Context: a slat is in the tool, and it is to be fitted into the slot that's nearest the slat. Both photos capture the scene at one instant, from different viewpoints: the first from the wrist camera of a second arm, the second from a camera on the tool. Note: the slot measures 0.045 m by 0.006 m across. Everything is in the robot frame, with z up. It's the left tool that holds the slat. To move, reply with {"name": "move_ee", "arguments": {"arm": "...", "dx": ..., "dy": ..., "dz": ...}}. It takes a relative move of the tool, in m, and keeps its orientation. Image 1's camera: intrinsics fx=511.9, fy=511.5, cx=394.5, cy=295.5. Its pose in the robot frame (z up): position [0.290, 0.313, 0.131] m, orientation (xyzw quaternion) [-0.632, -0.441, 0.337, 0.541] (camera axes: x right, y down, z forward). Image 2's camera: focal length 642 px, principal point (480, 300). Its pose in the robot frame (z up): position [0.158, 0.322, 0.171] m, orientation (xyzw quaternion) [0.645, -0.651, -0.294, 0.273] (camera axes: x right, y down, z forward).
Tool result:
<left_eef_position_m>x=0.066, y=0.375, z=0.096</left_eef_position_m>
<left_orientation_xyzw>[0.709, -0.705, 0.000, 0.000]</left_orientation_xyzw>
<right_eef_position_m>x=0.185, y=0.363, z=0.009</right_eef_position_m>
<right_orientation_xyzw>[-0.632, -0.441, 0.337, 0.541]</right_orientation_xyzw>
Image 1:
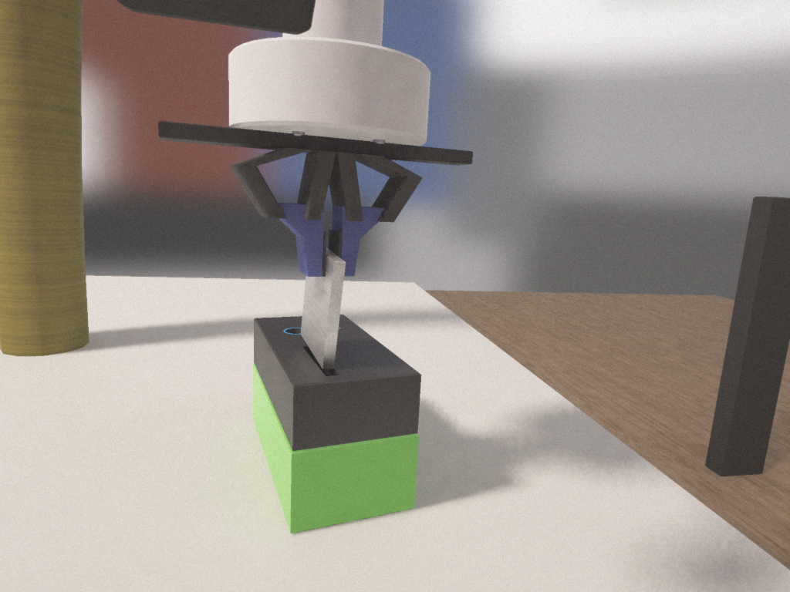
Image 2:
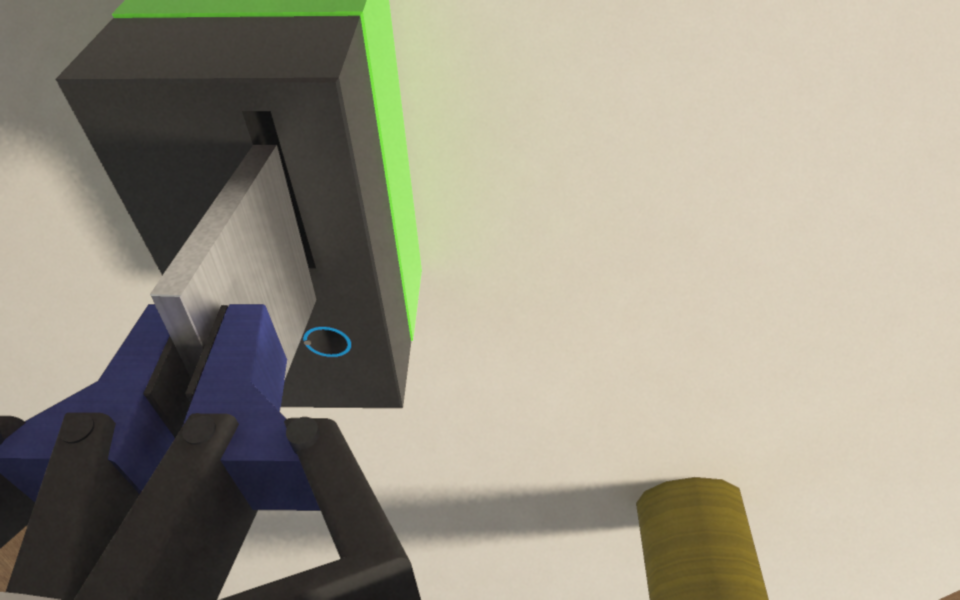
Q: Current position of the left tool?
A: x=0.066, y=0.375, z=0.096
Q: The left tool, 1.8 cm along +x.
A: {"name": "move_ee", "arguments": {"arm": "left", "dx": 0.018, "dy": 0.000, "dz": 0.000}}
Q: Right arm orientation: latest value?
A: [-0.632, -0.441, 0.337, 0.541]
